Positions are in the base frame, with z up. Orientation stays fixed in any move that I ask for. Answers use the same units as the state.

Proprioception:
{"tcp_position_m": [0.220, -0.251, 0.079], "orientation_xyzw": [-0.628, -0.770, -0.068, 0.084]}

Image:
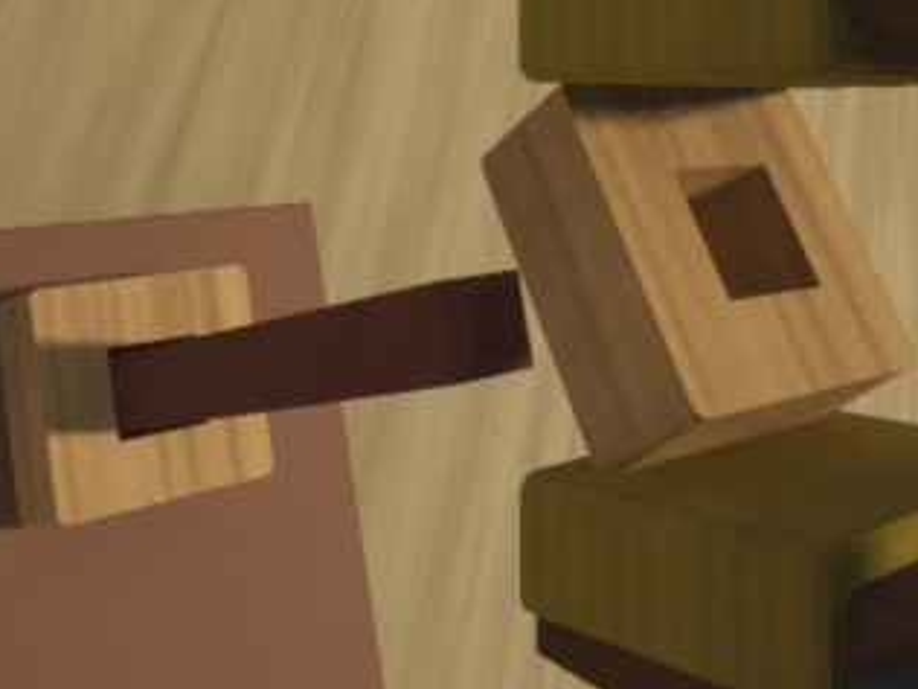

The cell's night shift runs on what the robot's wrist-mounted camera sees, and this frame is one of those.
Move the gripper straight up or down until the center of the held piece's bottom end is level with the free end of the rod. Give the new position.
[0.220, -0.251, 0.067]
